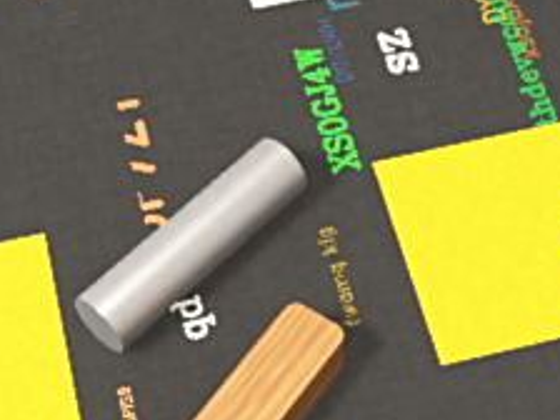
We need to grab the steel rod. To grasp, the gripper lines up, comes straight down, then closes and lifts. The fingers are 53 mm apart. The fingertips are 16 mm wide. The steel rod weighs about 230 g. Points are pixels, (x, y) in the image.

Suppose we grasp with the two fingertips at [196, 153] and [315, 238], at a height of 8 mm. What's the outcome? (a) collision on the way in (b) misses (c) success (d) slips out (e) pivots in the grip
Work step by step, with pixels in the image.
Way in: clear.
The fingers overlap it by 14 mm from their tips.
Width at the pads: 21 mm
Once gripped, the pads press on it head-on.
Weight: about 230 g
Center of mass: [193, 242], 28 mm horizontally from the middle of where it's gripped
The pads can hold that.
Answer: c
